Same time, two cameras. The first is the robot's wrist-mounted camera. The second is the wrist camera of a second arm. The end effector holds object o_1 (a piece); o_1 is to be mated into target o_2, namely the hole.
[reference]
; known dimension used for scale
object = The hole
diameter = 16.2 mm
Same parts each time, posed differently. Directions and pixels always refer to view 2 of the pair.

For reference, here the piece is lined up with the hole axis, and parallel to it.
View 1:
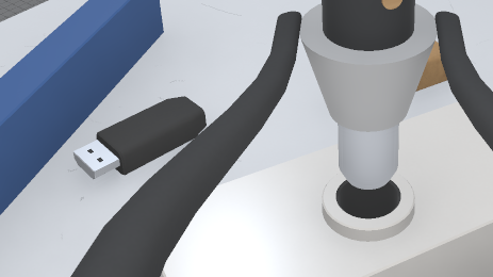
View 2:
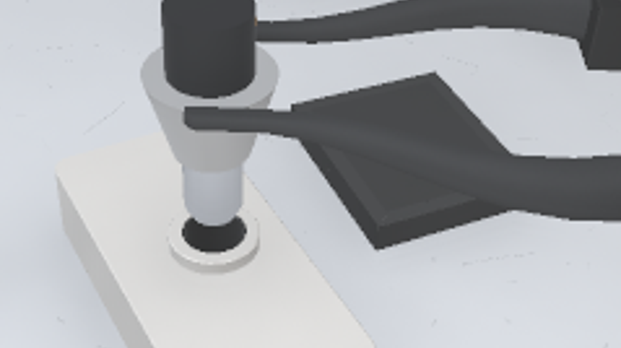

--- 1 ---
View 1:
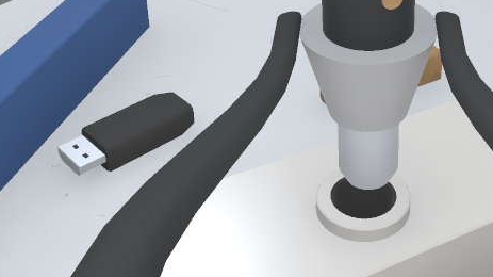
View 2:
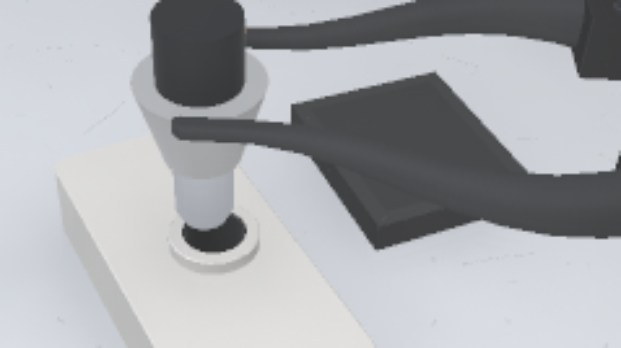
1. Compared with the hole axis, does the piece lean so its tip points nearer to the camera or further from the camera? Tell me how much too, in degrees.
further, 2°

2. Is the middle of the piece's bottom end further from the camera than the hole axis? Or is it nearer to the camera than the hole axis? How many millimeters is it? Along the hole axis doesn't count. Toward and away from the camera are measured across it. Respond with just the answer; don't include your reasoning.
further, 1.4 mm

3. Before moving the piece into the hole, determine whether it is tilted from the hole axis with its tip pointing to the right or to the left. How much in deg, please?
0°
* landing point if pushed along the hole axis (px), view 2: [205, 227]

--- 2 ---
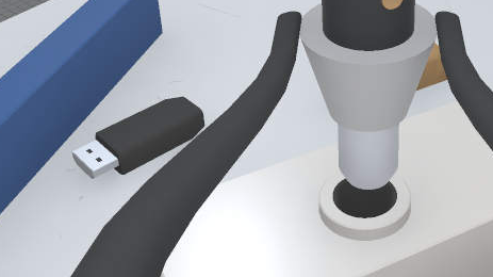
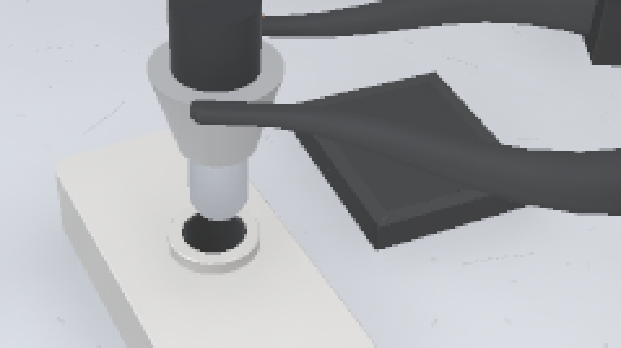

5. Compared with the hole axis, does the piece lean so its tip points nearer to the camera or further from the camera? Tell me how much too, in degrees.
0°

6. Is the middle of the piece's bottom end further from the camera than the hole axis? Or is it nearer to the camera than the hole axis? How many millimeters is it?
further, 0.8 mm

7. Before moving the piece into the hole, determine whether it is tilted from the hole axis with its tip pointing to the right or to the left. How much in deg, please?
0°
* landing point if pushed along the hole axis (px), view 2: [219, 228]

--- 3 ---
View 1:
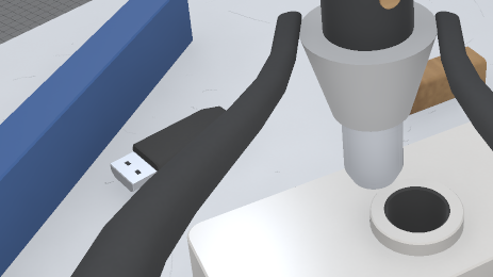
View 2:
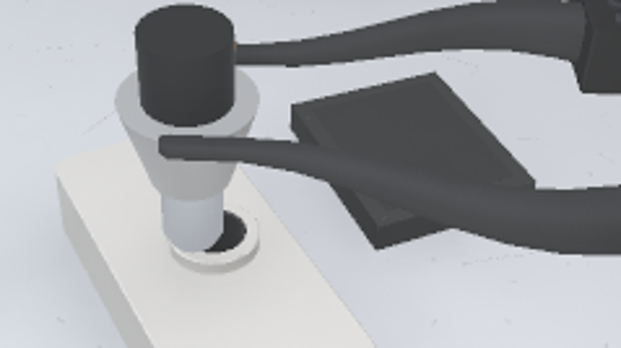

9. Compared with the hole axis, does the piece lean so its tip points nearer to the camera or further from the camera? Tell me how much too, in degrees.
further, 2°

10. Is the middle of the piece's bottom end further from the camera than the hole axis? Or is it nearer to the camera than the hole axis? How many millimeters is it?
nearer, 10.6 mm

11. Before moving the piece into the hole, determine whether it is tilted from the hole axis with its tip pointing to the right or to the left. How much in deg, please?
0°
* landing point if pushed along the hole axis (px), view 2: [195, 259]

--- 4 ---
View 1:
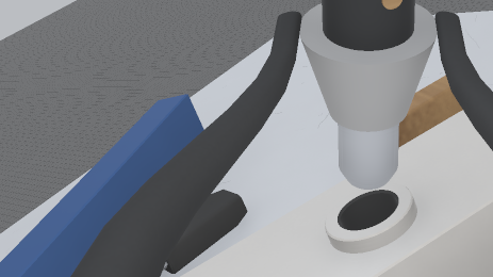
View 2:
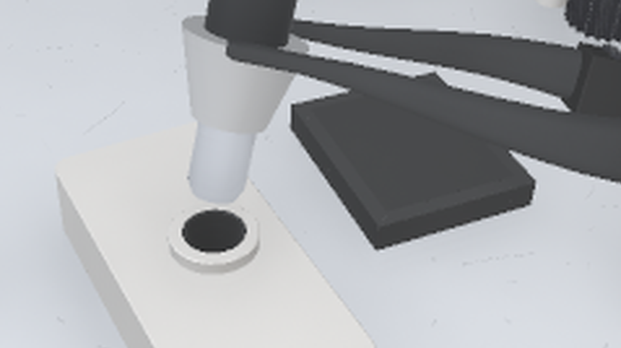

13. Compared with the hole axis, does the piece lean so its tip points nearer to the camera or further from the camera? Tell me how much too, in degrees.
nearer, 19°

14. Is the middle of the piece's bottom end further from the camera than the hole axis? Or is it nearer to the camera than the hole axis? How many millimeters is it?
further, 3.6 mm

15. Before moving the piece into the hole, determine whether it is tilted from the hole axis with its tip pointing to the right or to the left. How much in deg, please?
left, 12°
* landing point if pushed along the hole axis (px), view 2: [214, 221]
